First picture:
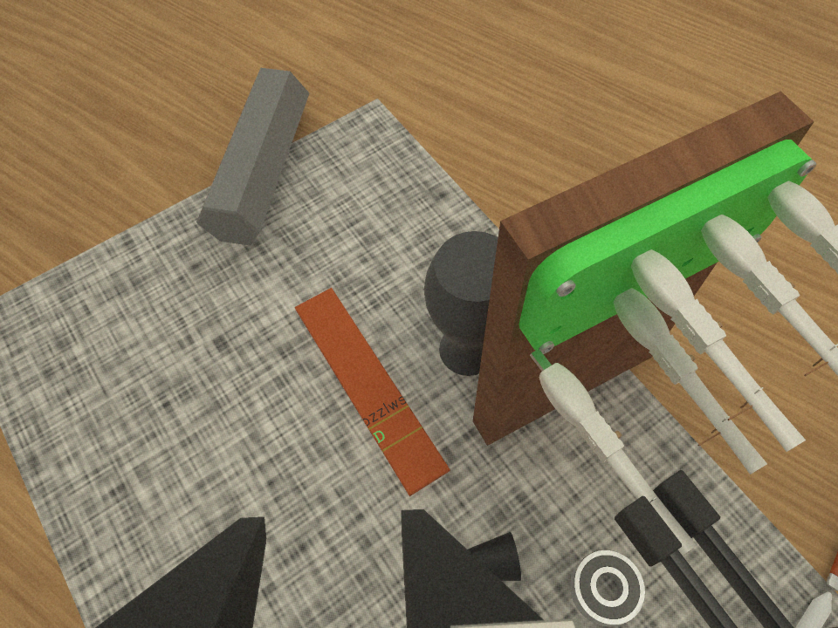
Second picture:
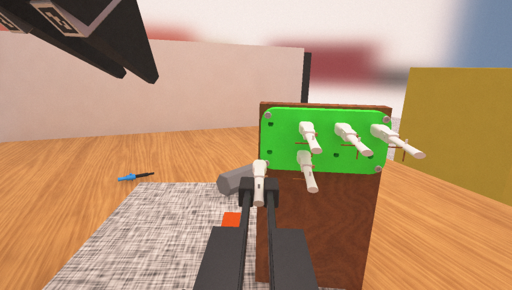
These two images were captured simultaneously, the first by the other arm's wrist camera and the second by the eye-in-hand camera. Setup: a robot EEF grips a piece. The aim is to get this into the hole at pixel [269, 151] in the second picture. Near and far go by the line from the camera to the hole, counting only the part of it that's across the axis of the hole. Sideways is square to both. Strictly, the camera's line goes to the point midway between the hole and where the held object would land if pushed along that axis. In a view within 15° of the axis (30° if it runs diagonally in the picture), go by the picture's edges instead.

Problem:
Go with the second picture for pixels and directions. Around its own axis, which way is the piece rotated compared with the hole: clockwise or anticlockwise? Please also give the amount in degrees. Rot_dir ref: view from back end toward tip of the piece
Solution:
Can't tell exactly from this view: probably between 31° clockwise and 5° anticlockwise. A closer look or another angle would help.

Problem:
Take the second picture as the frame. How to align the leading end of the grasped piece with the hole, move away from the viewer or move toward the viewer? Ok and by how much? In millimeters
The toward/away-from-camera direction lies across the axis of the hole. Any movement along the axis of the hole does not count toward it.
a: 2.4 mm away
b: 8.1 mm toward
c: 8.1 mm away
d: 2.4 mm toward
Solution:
b

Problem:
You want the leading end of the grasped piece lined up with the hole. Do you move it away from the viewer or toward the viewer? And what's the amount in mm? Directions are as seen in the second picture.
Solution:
8.1 mm toward

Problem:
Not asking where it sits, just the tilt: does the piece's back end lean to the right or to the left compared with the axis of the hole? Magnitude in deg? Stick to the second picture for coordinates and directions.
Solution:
3° right

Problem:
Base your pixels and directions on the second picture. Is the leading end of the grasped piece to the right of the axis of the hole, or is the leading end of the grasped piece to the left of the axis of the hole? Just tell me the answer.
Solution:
left

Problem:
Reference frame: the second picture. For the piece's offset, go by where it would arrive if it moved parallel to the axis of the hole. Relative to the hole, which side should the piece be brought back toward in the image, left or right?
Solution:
Right

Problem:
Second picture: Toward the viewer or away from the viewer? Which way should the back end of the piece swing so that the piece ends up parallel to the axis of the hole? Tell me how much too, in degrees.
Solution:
1° away

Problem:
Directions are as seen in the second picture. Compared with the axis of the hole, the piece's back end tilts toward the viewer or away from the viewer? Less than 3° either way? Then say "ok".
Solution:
ok

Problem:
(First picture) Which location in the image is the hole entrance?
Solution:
[555, 329]

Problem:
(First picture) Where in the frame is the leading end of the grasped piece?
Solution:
[534, 352]

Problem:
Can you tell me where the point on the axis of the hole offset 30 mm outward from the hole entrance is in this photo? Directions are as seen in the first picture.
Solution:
[607, 403]

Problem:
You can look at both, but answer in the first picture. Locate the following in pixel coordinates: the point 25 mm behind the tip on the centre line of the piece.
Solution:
[579, 410]

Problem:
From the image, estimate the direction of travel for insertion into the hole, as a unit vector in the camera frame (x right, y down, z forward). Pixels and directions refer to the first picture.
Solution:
[-0.47, -0.78, 0.42]

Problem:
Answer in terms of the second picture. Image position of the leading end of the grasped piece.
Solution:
[259, 159]

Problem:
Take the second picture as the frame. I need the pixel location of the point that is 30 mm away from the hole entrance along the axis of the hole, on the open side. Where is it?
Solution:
[268, 164]

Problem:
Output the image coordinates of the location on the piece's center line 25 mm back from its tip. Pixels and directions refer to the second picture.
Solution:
[259, 170]

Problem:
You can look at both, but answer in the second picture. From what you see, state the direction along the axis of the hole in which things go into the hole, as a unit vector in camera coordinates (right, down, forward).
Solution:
[0.08, -0.28, 0.96]

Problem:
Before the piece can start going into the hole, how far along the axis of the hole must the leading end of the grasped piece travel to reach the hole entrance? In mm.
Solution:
1.3 mm

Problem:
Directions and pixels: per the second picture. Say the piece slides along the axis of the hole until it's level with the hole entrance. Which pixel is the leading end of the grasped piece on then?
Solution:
[259, 159]

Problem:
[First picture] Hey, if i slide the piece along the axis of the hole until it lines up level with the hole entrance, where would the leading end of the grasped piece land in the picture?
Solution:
[532, 349]
